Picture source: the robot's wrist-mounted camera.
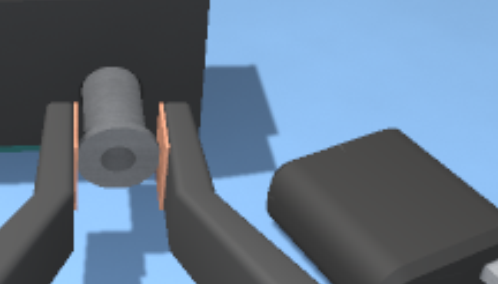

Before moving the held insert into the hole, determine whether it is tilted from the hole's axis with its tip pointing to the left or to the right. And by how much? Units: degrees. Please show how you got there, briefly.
Tip at (110, 89)
20 mm back along its center line: (116, 146)
If it were straight, that would be at (113, 140)
The difference has a component of 2.4 px to the right
At about 4.45 px/mm, that's 2.4 / 4.45 = 0.5 mm
Its tail end leans asin(0.5 / 20) = 1° that way, so its tip points to the left
=> Left, 1°
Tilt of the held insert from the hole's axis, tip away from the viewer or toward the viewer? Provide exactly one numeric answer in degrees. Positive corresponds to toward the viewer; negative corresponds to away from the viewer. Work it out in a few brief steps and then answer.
If it were straight, the held insert would be seen about 35° from end-on
It's seen about 40° from end-on
Its tail end leans 40 - 35 = 5° away from the viewer, so its tip points toward the viewer
=> 5
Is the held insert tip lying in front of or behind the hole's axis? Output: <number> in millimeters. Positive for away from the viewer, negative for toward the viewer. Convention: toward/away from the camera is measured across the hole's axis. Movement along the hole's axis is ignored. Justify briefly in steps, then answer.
Tip at (110, 89), hole at (111, 93)
Gap along the axis ≈ 2.2 mm
Pushed straight in, it lands at (110, 84)
Its miss has a component of 9.8 px toward the viewer
Scale that way ≈ 3.3 px/mm
Offset = 9.8 / 3.3 = 3.0 mm
=> -3.0
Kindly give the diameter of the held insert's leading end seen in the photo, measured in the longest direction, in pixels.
57 px
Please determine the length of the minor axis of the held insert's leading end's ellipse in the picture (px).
44 px
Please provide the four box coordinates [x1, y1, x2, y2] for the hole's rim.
[78, 66, 143, 119]
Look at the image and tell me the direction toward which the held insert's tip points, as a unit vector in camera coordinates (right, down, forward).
[-0.03, -0.66, 0.75]
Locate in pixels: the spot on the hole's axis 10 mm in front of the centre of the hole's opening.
(112, 118)
